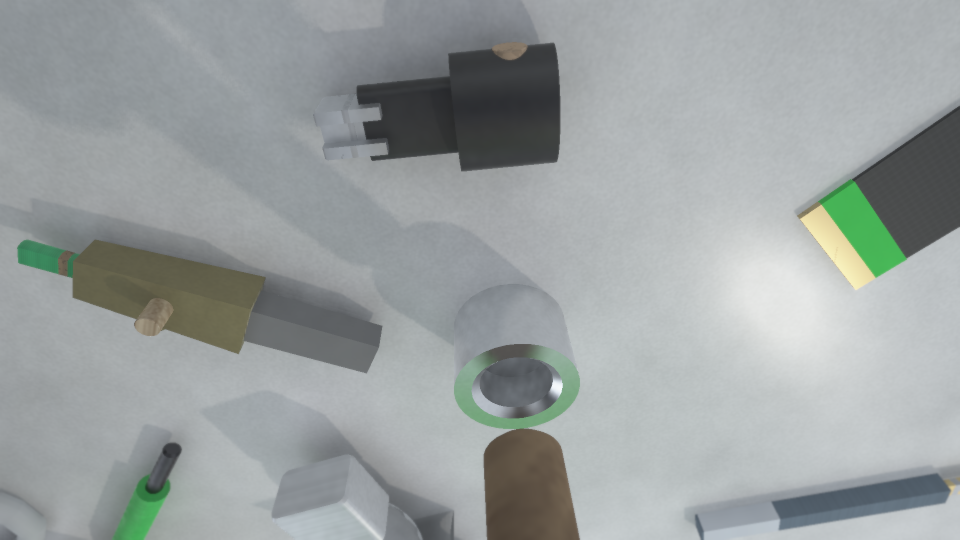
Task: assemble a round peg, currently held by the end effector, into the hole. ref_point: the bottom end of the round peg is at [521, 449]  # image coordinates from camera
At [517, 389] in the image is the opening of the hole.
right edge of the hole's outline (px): [554, 385]
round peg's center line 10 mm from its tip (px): [528, 502]
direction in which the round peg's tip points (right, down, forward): [-0.03, -0.52, 0.85]
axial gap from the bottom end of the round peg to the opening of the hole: 10.7 mm
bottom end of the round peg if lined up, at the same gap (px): [523, 439]
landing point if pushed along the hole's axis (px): [515, 398]
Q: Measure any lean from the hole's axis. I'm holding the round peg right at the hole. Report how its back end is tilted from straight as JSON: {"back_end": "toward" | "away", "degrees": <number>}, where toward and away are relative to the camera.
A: {"back_end": "toward", "degrees": 5}
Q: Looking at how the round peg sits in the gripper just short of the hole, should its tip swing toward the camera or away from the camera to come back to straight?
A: Its tip should swing 5° toward the camera.
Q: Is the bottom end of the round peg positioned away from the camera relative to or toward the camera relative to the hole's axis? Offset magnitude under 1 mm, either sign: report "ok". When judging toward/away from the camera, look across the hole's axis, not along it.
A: away
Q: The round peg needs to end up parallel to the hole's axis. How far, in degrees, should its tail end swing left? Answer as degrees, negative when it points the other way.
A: 0
